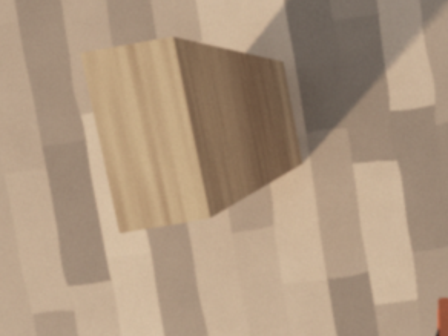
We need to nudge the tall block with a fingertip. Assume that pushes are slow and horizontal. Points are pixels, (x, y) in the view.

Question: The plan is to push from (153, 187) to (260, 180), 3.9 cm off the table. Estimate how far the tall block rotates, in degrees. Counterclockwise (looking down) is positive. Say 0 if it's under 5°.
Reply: 34
